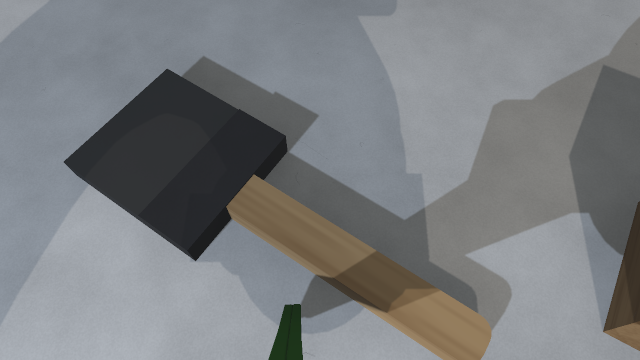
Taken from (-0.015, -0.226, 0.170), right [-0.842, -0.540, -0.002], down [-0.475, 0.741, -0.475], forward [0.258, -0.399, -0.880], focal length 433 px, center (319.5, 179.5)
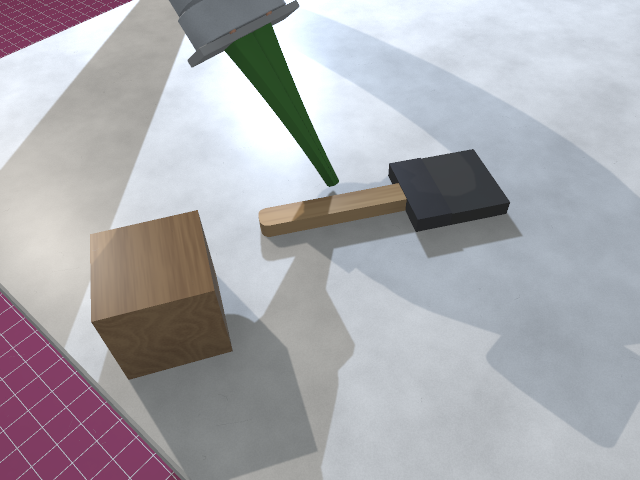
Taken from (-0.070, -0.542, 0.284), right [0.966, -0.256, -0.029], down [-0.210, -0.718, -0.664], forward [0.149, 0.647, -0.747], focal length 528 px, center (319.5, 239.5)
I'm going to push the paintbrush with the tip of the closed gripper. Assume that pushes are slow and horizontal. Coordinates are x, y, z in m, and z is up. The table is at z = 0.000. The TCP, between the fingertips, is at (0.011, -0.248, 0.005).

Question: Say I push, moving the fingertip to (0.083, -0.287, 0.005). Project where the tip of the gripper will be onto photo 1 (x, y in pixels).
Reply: (210, 149)

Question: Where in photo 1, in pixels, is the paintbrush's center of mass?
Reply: (234, 191)

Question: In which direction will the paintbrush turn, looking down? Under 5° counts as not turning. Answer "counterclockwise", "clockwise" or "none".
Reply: none
